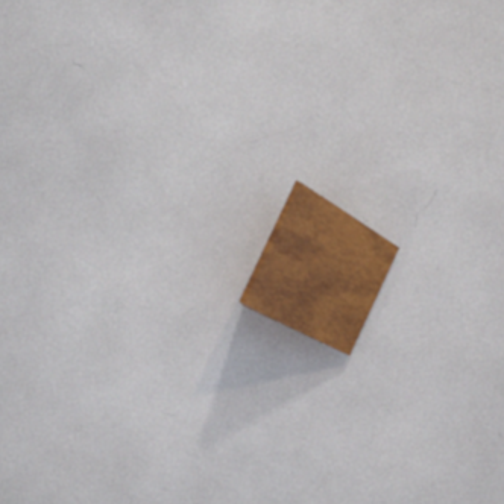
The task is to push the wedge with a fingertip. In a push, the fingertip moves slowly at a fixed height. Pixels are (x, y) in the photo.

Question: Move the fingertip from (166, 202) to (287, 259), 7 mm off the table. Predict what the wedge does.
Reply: It slides along with almost no turn.
